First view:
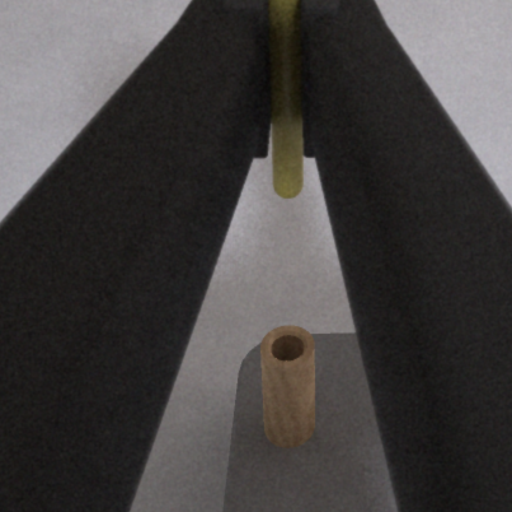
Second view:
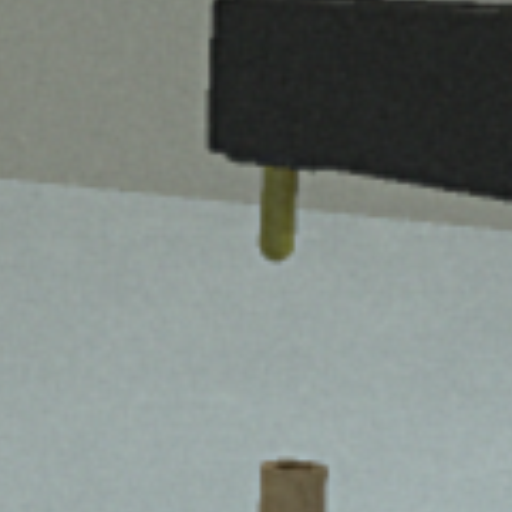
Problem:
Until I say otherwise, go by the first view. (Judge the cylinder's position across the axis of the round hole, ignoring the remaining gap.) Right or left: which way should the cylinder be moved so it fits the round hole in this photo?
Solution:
left
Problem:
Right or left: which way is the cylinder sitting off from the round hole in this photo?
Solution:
right
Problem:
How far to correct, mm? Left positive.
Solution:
0.8 mm
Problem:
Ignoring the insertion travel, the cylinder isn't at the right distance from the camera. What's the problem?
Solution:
It's too far from the camera.
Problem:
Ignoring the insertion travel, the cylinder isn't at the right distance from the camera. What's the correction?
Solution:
Bring it closer to the camera.
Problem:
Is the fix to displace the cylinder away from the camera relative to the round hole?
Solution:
No
